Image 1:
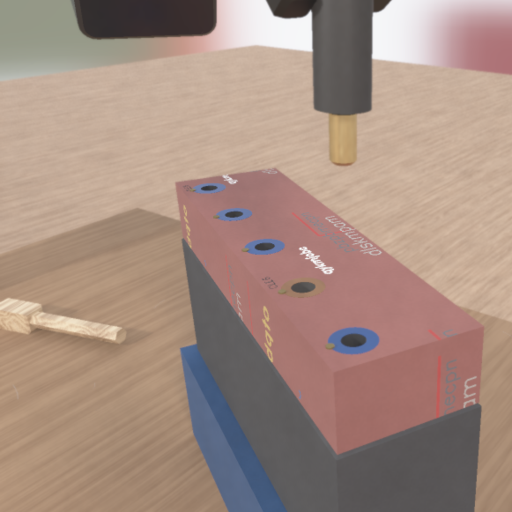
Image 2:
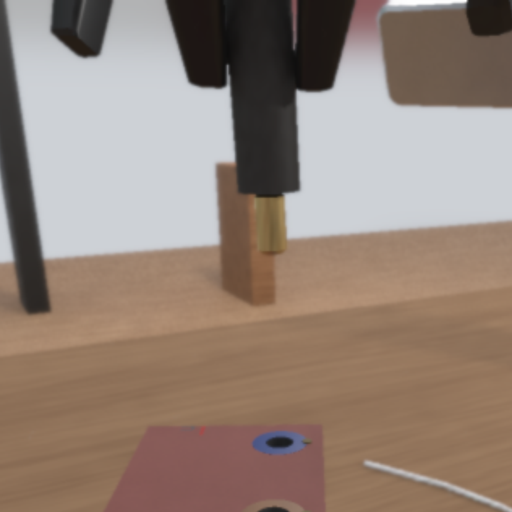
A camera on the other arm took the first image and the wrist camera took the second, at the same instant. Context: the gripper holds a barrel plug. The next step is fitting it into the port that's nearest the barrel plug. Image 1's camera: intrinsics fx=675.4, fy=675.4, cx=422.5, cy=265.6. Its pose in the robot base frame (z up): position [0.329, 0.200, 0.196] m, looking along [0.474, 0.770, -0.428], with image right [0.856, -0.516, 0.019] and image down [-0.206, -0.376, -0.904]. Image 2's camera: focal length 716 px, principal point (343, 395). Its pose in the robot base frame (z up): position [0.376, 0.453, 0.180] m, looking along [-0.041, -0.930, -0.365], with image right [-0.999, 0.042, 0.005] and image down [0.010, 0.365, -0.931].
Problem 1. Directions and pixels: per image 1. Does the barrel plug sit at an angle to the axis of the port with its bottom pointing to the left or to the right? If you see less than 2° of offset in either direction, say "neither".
neither
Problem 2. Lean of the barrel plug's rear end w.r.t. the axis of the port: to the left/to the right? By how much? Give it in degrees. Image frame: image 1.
1.4° right
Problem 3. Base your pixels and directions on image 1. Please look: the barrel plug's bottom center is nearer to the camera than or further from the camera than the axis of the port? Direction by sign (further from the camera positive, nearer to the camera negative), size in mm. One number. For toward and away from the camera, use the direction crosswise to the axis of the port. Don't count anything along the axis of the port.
2.6
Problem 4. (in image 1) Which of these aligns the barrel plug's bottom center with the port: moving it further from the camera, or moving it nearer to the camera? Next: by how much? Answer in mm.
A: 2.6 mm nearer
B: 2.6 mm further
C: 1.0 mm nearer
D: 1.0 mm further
A
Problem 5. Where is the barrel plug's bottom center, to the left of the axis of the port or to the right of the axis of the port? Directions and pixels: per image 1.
left
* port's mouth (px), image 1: (353, 340)
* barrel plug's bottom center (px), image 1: (343, 163)
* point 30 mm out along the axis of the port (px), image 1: (350, 213)
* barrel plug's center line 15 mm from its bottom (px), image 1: (342, 87)
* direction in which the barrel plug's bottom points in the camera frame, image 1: [-0.04, 0.91, 0.41]
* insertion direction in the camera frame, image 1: [-0.02, 0.90, 0.43]
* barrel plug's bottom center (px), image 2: (272, 253)
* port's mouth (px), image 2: (279, 442)
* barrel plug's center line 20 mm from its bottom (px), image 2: (266, 137)
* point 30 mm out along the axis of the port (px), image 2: (275, 301)
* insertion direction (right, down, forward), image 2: [-0.01, 0.93, 0.37]
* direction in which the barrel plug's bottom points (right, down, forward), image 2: [0.02, 0.93, 0.37]
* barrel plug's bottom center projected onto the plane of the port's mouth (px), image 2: (278, 448)
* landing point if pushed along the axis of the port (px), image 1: (348, 334)
